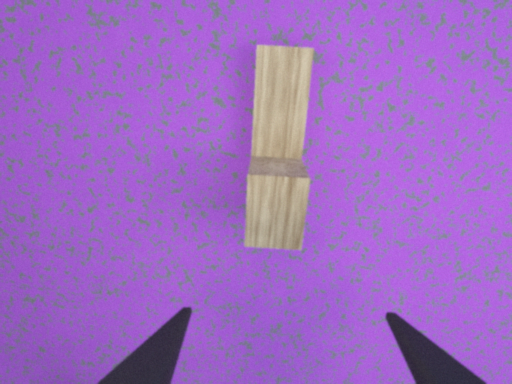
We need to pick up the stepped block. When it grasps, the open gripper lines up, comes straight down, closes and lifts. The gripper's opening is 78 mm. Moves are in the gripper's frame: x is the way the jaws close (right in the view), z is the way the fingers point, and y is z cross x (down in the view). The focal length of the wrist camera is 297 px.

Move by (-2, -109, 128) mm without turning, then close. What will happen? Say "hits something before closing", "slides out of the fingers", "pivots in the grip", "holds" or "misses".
misses

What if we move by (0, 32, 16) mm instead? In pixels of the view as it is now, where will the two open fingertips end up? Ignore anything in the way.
(203, 338) and (363, 342)

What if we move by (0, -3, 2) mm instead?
(192, 301) and (384, 306)

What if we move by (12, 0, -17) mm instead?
(215, 345) and (439, 351)

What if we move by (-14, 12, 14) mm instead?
(171, 309) and (339, 313)

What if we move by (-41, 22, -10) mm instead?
(89, 366) and (281, 372)

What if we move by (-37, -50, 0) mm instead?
(76, 194) and (299, 197)

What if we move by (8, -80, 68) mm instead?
(225, 96) and (375, 96)
